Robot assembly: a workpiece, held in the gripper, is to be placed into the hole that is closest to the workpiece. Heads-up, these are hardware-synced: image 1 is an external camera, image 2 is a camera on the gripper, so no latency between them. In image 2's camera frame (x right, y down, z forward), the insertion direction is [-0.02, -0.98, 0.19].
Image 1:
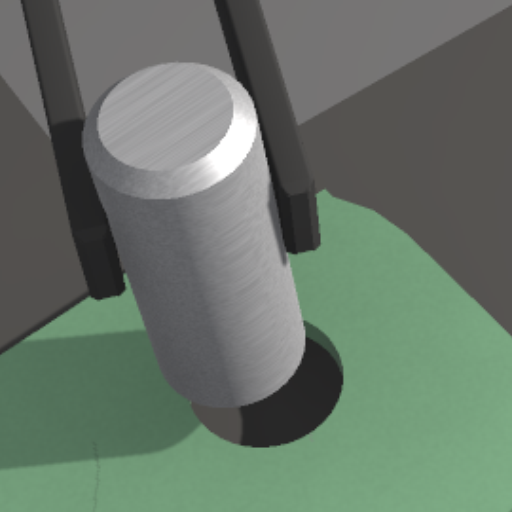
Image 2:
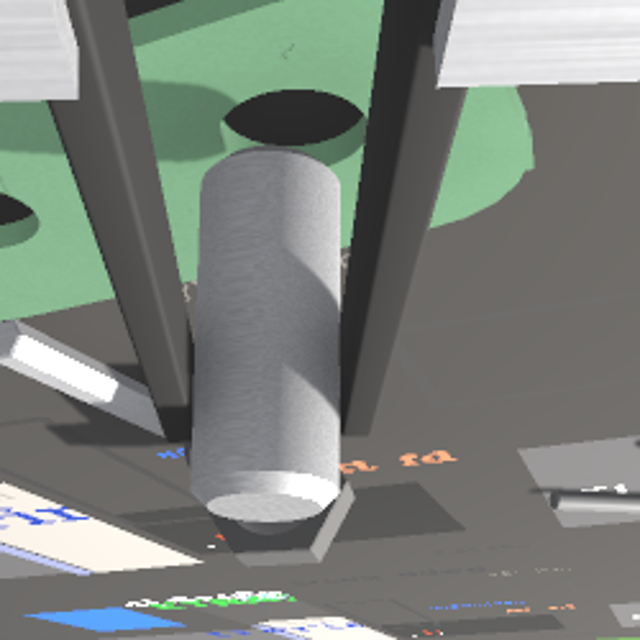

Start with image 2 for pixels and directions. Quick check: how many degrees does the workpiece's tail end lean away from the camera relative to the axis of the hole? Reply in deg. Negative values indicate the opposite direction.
-1.5
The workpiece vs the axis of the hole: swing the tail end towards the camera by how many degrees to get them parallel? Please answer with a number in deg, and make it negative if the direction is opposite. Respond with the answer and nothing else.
-1.5
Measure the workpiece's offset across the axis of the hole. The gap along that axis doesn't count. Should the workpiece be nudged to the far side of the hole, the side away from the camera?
Yes
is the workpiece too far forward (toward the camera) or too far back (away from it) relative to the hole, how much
too far forward, 0.7 mm
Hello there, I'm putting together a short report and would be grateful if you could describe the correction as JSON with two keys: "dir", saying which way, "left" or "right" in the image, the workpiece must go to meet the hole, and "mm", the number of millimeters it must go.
{"dir": "right", "mm": 3.0}
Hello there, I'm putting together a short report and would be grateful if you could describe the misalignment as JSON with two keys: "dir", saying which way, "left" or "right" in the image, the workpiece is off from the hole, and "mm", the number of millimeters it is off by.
{"dir": "left", "mm": 3.0}
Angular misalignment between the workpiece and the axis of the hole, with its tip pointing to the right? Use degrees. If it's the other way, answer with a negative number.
2.2
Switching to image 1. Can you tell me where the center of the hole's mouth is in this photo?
[264, 378]
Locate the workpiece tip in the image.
[233, 353]
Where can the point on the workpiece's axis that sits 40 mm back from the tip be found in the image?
[171, 138]
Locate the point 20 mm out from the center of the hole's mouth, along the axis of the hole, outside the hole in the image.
[247, 286]
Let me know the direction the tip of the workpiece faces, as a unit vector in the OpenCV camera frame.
[0.08, 0.52, 0.85]
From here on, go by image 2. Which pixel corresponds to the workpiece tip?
[271, 175]
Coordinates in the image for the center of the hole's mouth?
[293, 133]
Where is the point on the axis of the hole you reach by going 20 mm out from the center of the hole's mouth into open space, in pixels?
[297, 279]
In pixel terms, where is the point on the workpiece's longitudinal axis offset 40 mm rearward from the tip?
[264, 480]
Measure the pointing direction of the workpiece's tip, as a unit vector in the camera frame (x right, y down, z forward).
[0.02, -0.98, 0.21]
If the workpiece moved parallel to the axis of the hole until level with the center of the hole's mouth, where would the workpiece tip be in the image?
[269, 130]
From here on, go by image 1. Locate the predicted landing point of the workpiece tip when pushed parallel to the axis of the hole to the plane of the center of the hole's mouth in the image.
[239, 380]
